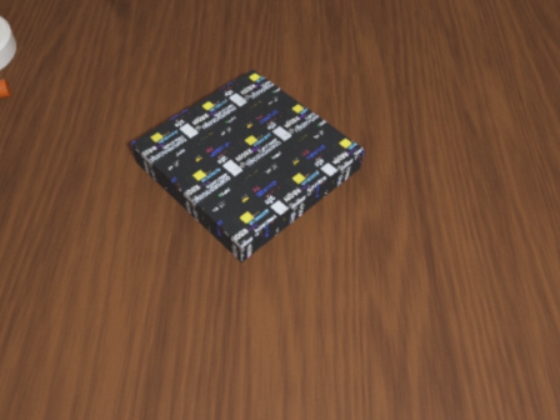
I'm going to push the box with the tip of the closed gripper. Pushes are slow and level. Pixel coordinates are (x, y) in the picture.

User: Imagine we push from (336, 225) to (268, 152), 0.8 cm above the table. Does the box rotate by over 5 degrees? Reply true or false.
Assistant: true
